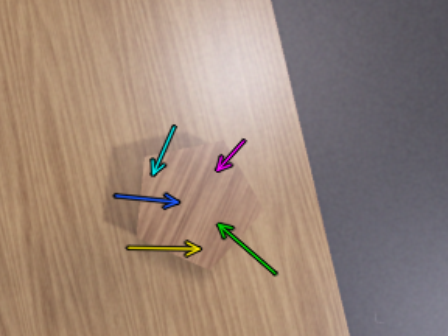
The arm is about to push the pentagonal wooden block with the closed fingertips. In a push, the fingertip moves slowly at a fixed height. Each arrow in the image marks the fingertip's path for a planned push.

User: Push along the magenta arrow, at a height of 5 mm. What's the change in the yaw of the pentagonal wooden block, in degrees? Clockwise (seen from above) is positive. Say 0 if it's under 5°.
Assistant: 0
